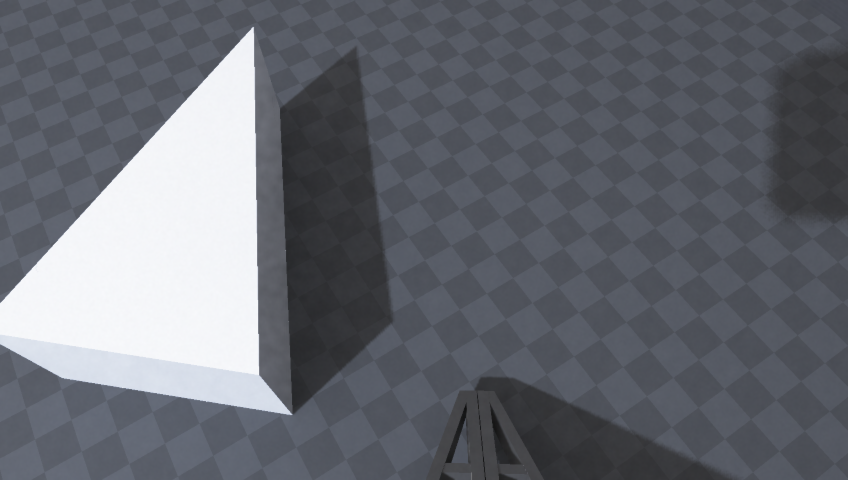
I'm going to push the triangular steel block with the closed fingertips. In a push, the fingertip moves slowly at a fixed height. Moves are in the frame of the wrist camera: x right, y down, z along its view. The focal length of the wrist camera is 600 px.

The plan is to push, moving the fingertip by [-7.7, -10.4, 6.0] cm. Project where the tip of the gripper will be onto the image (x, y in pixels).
[225, 34]

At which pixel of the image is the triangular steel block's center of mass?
[196, 253]

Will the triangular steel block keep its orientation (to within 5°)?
No
